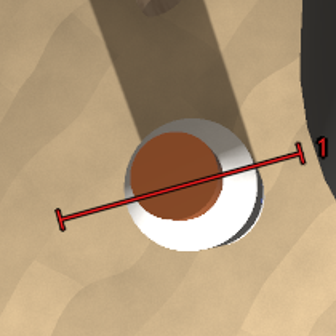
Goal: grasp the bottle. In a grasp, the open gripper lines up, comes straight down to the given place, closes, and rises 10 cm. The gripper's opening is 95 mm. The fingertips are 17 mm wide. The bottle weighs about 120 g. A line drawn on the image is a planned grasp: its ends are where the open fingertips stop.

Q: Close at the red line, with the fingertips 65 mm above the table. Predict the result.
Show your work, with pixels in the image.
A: Open fingertips: (60, 219) and (300, 153)
Way in: clear.
The fingers overlap it by 44 mm from their tips.
Width at the pads: 48 mm
Once gripped, the pads press on it head-on.
Weight: about 120 g
Center of mass: (201, 188), 1 mm horizontally from the middle of where it's gripped
The pads can hold that.
Answer: It's held firmly, and lifts cleanly.
